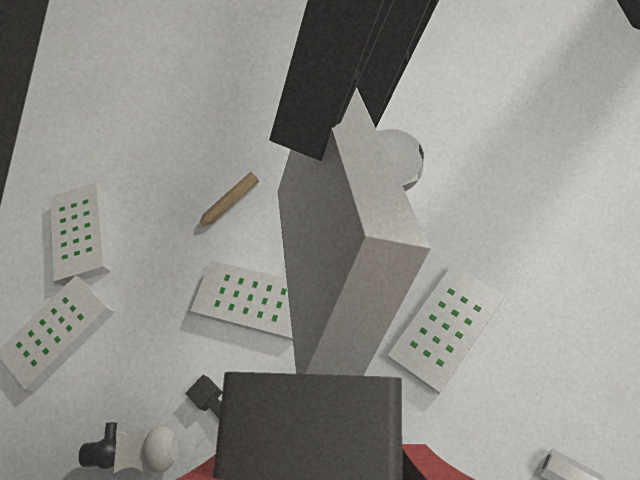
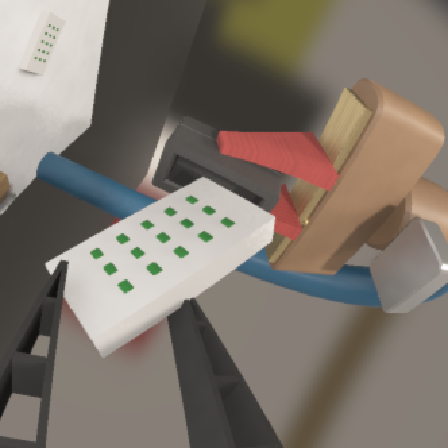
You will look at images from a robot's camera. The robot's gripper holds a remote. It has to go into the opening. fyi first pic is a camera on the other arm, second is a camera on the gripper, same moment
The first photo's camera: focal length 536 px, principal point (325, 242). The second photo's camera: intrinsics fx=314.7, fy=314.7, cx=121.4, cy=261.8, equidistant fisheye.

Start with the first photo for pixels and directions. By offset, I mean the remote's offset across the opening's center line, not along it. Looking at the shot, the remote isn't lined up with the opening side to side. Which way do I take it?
Left
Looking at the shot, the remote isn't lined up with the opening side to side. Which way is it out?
Right
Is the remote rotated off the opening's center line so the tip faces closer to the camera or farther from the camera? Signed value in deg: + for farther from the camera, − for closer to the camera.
-32
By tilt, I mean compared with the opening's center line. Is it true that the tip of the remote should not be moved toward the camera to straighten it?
Yes
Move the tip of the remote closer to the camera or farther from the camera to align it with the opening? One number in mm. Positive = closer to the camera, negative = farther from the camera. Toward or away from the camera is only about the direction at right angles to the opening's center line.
-12.5
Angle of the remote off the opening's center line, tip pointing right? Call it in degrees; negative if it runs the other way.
10
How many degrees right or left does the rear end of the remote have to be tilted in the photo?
10° right.
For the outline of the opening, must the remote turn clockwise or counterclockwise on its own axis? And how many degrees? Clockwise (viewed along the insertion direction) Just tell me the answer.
Clockwise, 26°
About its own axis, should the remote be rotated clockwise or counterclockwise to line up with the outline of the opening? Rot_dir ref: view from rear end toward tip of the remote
Clockwise
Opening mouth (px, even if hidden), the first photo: (330, 392)
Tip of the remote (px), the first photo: (358, 326)
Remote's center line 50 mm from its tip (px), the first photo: (327, 195)
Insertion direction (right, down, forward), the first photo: [-0.05, 0.93, -0.36]
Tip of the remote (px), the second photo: (236, 206)
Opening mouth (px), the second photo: (213, 189)
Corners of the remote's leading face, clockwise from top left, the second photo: (203, 176), (275, 216), (272, 240), (205, 198)
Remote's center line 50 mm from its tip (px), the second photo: (147, 261)
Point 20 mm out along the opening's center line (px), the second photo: (203, 214)
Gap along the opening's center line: 12.2 mm
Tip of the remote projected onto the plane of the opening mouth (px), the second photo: (240, 191)
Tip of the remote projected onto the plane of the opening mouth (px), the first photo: (356, 387)
